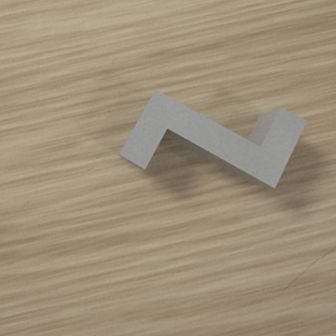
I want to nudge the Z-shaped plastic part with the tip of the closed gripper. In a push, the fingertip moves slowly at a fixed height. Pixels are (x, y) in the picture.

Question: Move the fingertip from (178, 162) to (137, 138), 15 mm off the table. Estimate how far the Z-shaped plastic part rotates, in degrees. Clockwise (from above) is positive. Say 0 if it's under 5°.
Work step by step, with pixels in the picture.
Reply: In the picture, it goes mostly left.
The center of mass is at (207, 139).
The push's line passes below the center of mass.
Pushing left, below the center of mass, turns it clockwise.
Answer: 9
